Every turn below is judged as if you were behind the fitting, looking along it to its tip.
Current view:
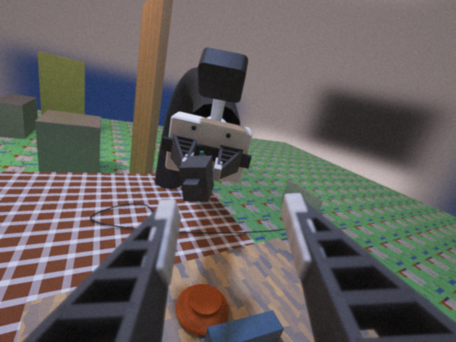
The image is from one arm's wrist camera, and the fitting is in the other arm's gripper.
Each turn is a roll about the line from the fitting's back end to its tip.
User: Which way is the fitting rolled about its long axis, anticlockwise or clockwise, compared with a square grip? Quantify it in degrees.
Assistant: 15° clockwise
